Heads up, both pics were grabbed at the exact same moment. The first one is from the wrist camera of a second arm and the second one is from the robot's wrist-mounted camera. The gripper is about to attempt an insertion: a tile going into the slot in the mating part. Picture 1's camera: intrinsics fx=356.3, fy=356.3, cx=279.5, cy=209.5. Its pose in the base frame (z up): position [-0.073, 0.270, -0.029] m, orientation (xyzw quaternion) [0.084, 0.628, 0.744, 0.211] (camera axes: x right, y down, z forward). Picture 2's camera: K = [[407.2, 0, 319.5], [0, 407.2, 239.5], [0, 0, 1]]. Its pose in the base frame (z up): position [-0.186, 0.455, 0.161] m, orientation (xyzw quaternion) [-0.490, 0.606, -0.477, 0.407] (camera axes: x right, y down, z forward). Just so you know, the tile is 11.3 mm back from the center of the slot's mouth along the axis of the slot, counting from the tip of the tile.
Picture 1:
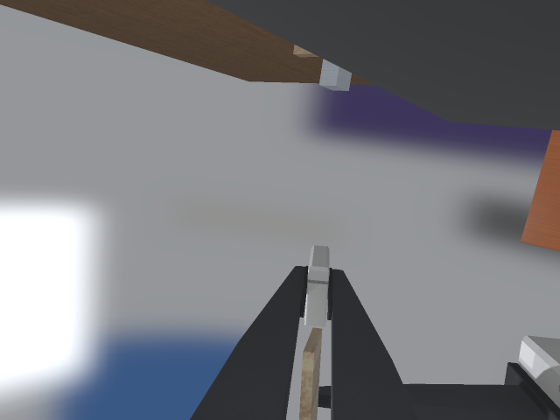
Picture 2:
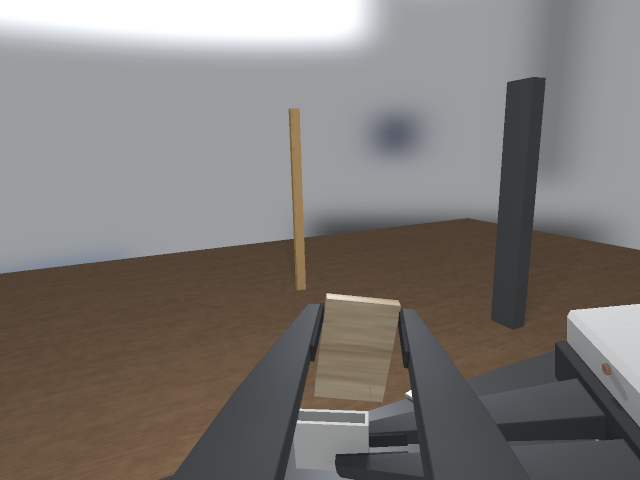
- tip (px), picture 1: [313, 338]
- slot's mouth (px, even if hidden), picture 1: [316, 308]
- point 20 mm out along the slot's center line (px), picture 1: [313, 346]
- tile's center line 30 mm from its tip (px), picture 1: [309, 402]
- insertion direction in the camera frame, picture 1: [0.04, -0.98, -0.20]
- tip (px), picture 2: [347, 395]
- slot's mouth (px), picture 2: [330, 417]
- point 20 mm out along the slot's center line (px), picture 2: [328, 378]
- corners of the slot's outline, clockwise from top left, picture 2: [297, 411], [365, 413], [364, 423], [295, 420]
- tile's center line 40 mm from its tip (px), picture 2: [361, 313]
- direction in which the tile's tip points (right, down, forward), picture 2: [-0.11, 0.94, 0.33]
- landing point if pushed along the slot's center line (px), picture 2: [348, 417]
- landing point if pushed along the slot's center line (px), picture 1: [314, 316]

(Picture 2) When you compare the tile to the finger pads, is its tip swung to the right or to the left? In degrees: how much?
left, 6 degrees

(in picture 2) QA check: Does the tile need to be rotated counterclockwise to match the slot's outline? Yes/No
No

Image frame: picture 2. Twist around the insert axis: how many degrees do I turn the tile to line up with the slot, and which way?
6°, clockwise

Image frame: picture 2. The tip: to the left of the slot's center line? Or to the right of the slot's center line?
right

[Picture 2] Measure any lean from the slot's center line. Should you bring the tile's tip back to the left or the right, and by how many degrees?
The right, 9°

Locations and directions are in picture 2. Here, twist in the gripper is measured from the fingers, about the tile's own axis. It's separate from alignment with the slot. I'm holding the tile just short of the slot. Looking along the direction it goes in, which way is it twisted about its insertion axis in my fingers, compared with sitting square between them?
Counterclockwise

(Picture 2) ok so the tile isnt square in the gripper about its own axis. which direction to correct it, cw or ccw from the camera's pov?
cw
